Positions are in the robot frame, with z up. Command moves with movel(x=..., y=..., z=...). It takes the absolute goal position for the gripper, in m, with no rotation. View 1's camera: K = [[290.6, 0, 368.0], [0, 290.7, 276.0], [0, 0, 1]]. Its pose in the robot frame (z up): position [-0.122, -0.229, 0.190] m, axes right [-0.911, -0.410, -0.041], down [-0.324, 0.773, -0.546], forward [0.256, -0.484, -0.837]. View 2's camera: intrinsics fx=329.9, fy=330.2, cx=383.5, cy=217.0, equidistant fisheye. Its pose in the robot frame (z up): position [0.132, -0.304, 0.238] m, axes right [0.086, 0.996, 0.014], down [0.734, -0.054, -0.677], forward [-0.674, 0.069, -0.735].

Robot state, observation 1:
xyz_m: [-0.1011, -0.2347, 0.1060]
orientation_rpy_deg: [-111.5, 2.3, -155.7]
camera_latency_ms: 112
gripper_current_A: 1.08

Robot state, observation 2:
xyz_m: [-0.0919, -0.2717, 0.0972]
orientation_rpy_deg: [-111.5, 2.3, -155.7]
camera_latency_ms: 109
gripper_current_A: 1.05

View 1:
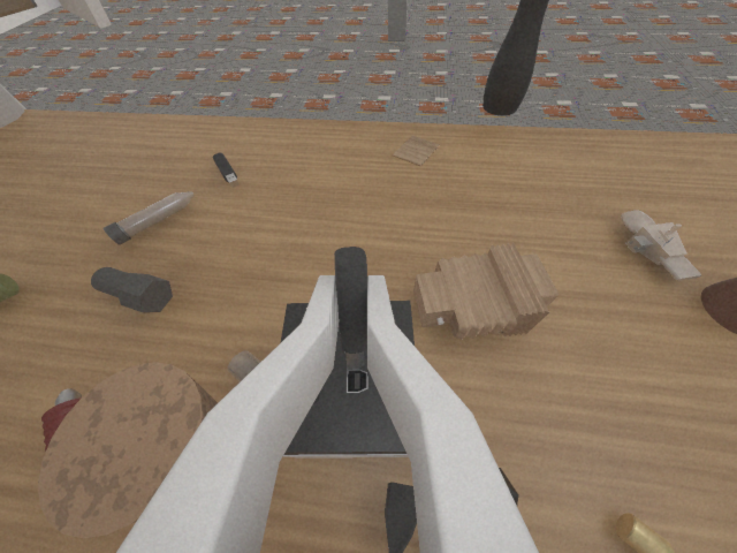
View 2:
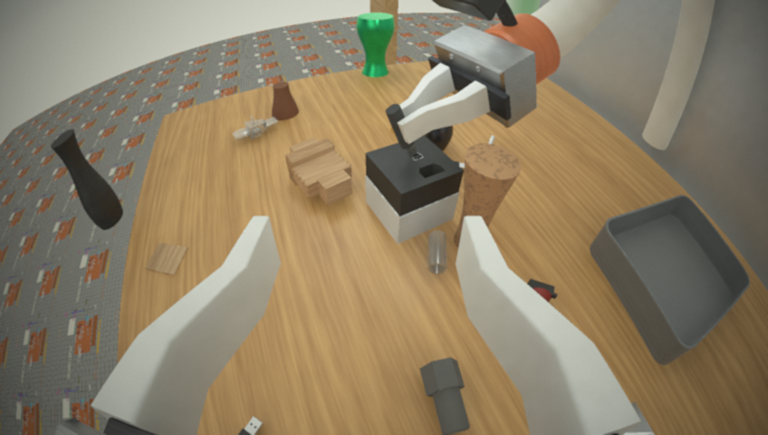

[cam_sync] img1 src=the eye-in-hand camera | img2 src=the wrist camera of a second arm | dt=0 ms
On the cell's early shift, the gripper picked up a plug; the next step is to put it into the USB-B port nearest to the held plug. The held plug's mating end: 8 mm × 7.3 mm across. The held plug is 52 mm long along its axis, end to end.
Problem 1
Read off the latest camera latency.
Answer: 109 ms

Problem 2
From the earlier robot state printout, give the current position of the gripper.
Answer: [-0.0919, -0.2717, 0.0972]

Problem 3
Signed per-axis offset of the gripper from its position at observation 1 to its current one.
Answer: [0.0092, -0.0370, -0.0088]
